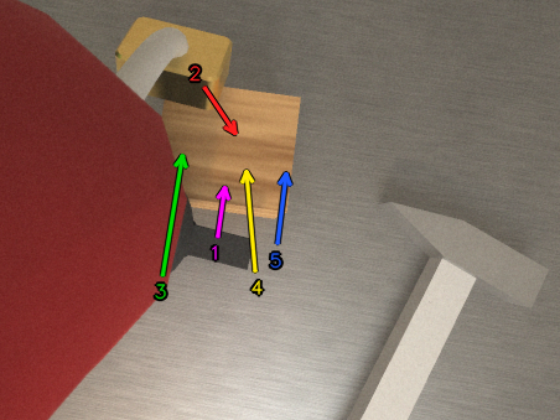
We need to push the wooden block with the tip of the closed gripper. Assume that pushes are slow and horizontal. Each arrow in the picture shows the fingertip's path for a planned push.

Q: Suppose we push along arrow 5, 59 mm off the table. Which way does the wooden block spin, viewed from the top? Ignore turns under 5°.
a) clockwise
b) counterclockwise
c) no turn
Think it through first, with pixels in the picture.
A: The push goes from [277, 243] to [286, 173].
In the picture, it goes mostly up.
The center of mass is at [226, 156]. Projected to the push's height, it's at [226, 151].
The push's line passes right of the center of mass.
Pushing up, right of the center of mass, turns it counterclockwise.
Answer: b
